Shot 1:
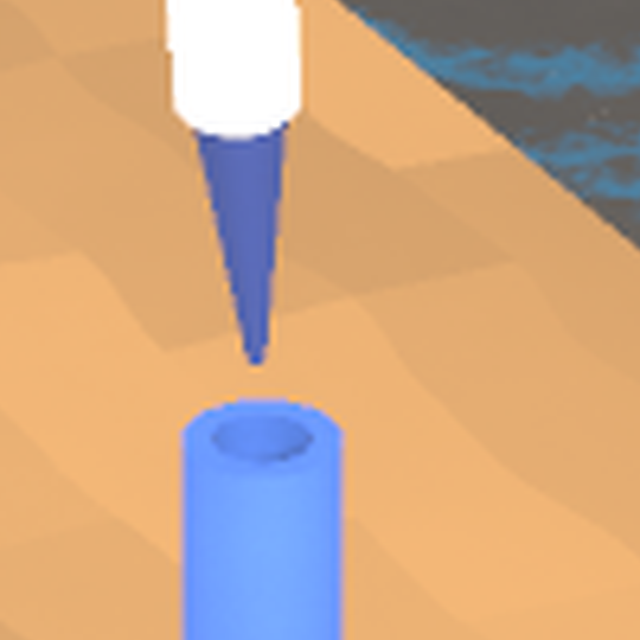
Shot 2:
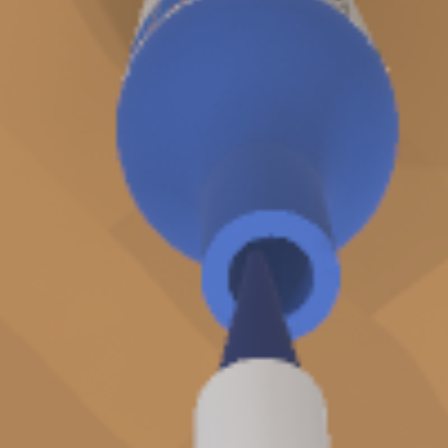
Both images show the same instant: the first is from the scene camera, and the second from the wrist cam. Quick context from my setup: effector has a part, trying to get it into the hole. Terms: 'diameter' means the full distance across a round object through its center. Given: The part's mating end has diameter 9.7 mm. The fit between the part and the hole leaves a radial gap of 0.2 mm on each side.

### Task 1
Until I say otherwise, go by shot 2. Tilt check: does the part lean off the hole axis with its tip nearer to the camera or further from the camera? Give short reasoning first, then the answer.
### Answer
If it were straight, the part would be seen about 18° from end-on
It's seen about 27° from end-on
Its rear end leans 27 - 18 = 9° further from the camera, so its tip points nearer to the camera
Answer: nearer

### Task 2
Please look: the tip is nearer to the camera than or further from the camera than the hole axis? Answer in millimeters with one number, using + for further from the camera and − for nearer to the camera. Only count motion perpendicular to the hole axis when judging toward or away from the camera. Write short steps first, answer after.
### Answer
Shot 2: tip at (256, 257), hole at (270, 278)
Shot 1: tip at (256, 358), hole at (262, 438)
Let g be the gap along the axis, d the offset away from shot 2's camera, and s the offset to the right in shot 2
s ≈ -1.4 mm
In shot 2 it looks -2.4 mm out along the axis: 0.31 g + 0.95 d + 0.01 s = -2.4
In shot 1 it looks 8.1 mm out along the axis: 0.87 g - 0.48 d - 0.09 s = 8.1
Solving: g = 6.6 mm, d = -4.7 mm
Answer: -4.7

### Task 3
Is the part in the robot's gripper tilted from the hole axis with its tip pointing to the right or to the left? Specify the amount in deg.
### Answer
right, 1°
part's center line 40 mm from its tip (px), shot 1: (234, 35)
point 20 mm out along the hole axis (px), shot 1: (261, 263)
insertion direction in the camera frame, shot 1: [-0.05, 0.87, 0.49]
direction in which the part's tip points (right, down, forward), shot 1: [-0.02, 0.78, 0.62]
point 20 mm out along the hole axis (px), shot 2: (276, 338)
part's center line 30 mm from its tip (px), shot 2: (260, 400)
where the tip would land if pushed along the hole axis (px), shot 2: (255, 240)
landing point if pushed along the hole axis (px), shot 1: (256, 415)

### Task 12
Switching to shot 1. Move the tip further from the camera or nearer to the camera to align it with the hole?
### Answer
nearer

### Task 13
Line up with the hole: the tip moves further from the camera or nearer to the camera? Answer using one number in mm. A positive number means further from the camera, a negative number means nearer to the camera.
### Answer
-4.9
